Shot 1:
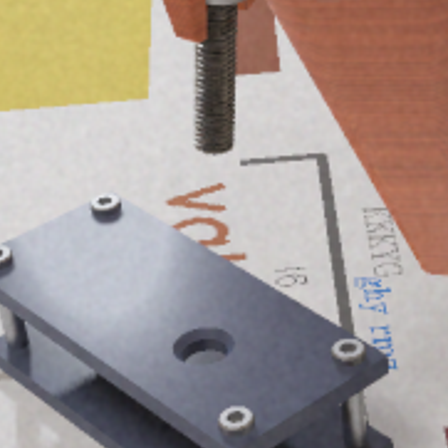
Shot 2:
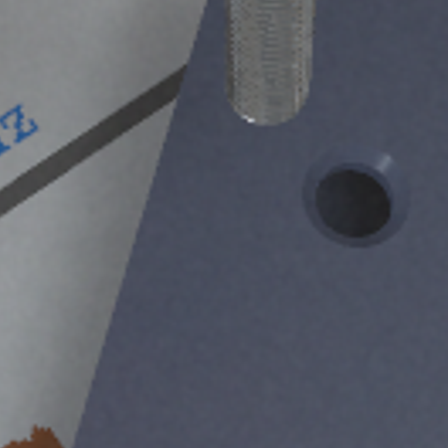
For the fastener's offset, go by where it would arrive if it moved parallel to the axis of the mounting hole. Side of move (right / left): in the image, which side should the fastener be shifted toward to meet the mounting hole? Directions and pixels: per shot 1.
Left
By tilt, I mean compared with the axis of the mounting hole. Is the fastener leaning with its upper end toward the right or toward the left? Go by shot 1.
Its upper end is leaning toward the right.
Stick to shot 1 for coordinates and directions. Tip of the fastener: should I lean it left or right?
Right.
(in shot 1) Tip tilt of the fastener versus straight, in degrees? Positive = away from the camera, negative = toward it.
+2°
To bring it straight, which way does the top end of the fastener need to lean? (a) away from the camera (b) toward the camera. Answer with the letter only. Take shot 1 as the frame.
a
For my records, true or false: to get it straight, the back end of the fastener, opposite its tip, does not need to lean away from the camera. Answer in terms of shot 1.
False
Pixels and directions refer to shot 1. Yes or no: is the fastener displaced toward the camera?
No
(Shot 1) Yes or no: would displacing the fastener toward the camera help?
Yes
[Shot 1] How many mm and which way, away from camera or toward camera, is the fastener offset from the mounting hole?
11.5 mm away from the camera.
